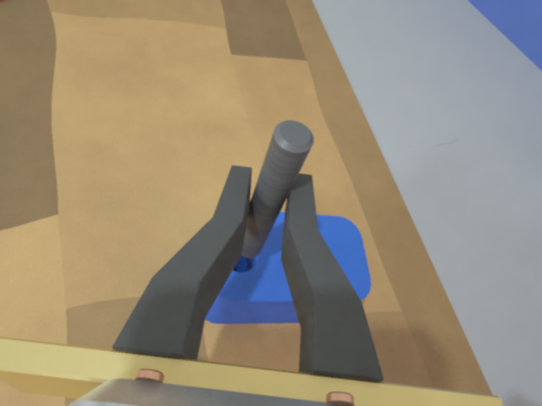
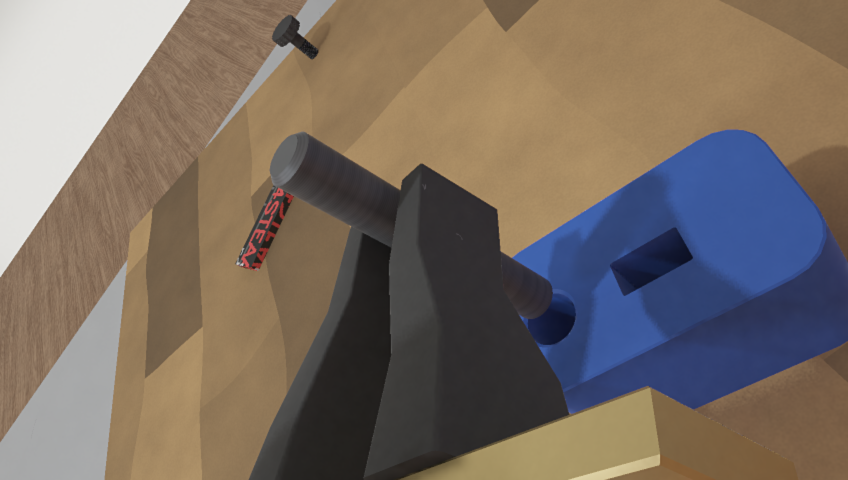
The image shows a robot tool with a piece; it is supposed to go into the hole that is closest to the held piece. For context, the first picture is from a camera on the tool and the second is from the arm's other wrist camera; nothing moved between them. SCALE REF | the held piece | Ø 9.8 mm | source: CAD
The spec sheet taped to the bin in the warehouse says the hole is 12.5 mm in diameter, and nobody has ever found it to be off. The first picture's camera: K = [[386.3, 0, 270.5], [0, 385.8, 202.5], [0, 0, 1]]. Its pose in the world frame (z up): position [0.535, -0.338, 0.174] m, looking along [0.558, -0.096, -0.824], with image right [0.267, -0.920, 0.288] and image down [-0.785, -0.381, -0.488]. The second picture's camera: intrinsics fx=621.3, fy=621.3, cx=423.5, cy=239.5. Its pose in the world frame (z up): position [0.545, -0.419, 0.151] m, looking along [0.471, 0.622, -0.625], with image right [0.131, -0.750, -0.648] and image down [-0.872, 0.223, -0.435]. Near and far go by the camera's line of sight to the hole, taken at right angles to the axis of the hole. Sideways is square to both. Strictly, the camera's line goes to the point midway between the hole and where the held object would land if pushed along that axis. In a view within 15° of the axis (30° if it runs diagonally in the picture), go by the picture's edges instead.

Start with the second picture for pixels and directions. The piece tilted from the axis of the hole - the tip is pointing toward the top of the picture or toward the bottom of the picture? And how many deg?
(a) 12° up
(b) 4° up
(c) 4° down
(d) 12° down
b
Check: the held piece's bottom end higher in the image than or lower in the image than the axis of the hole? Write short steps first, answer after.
Tip at (537, 299), hole at (549, 317)
Gap along the axis ≈ 6.9 mm
Pushed straight in, it lands at (553, 310)
Its miss has a component of 8.0 px toward the top of the picture
Scale that way ≈ 4.42 px/mm
Offset = 8.0 / 4.42 = 1.8 mm
Final answer: Higher
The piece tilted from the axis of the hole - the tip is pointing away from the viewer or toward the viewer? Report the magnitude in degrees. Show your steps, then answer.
If it were straight, the piece would be seen about 40° from end-on
It's seen about 42° from end-on
Its rear end leans 42 - 40 = 2° away from the viewer, so its tip points toward the viewer
Final answer: 2° toward
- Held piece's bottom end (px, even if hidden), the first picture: (248, 247)
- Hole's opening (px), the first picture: (240, 256)
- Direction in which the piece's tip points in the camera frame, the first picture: [-0.21, 0.50, 0.84]
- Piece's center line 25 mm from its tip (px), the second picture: (461, 256)
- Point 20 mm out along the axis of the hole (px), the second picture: (498, 283)
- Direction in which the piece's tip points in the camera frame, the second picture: [0.71, 0.40, 0.59]
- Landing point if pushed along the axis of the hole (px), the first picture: (244, 254)
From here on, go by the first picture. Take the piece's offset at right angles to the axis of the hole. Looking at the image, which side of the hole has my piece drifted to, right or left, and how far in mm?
Right, 0.7 mm
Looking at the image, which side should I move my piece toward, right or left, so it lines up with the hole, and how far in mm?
Left, 0.7 mm
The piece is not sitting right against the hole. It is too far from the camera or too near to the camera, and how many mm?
Too far from the camera, by 1.6 mm.
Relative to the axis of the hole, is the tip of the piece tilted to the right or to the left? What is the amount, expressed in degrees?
4° right
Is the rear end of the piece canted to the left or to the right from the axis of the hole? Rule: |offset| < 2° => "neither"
Left
